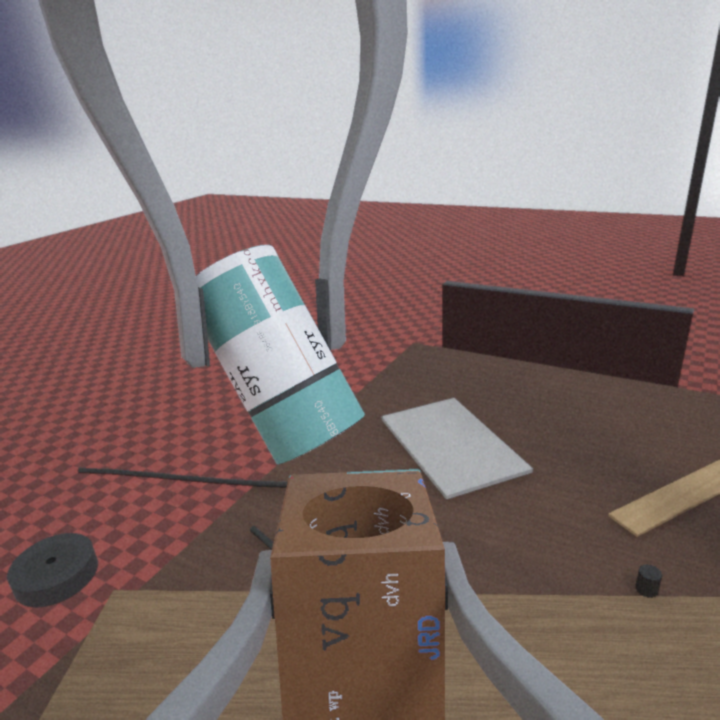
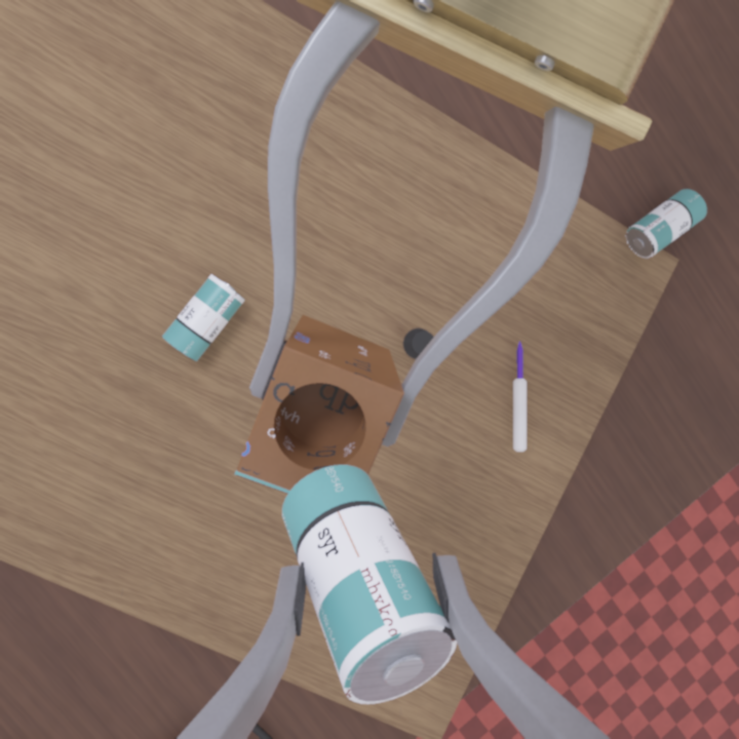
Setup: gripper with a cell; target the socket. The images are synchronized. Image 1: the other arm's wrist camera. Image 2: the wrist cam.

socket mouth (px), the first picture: (357, 509)
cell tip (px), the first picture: (321, 439)
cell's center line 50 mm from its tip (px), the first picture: (228, 270)
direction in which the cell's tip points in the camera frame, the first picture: [0.48, 0.88, 0.02]
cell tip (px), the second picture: (328, 500)
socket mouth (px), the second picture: (319, 427)
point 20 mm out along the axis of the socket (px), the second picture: (316, 452)
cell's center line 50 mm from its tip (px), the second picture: (402, 667)
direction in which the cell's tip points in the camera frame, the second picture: [-0.37, -0.54, 0.75]
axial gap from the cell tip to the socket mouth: 12.9 mm
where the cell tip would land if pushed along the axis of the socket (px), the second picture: (329, 481)
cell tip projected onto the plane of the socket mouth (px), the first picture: (323, 485)

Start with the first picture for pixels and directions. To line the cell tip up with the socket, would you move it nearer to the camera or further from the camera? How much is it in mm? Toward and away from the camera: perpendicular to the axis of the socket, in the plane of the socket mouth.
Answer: nearer, 14.7 mm

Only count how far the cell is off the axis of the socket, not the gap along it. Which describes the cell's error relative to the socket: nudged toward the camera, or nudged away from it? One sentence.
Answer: It's nudged away from the camera.

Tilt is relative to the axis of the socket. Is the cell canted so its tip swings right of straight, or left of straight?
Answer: Right

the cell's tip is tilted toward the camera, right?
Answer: yes

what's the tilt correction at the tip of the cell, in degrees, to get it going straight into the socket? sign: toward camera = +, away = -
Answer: -13°

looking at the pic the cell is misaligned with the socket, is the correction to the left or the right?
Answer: to the right

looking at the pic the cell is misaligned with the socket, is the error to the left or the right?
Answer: to the left

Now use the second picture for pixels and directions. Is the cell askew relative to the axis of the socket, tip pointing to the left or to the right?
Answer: left

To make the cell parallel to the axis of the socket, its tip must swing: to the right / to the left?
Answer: right
